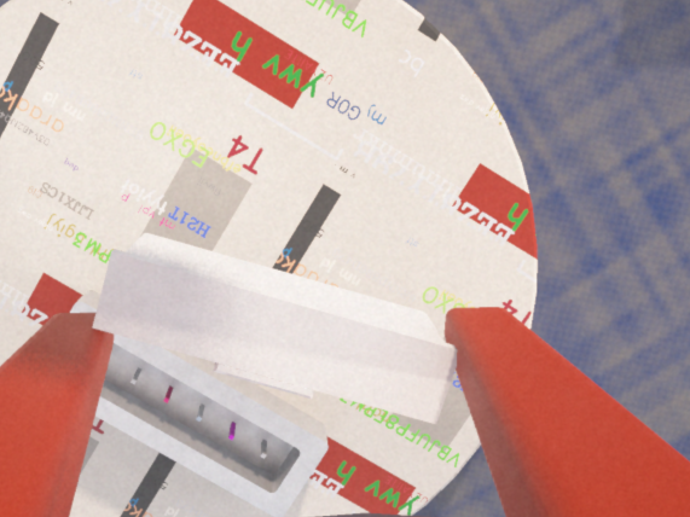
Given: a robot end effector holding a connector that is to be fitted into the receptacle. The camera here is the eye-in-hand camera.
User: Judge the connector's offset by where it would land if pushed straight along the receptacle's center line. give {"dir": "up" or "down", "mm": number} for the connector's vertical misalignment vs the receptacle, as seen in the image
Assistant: {"dir": "up", "mm": 22.2}

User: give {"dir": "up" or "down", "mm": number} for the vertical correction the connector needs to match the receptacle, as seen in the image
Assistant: {"dir": "down", "mm": 22.2}

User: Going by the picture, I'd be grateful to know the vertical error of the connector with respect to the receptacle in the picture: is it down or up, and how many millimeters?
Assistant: Up, 22.2 mm

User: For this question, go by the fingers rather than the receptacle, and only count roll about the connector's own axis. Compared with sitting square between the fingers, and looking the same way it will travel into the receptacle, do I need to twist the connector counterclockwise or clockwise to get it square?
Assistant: counterclockwise

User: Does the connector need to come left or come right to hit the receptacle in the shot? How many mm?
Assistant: Left, 14.9 mm

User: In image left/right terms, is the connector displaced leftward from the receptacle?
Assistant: No

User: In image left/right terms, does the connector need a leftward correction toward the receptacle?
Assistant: Yes

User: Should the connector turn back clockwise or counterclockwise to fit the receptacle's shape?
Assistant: clockwise
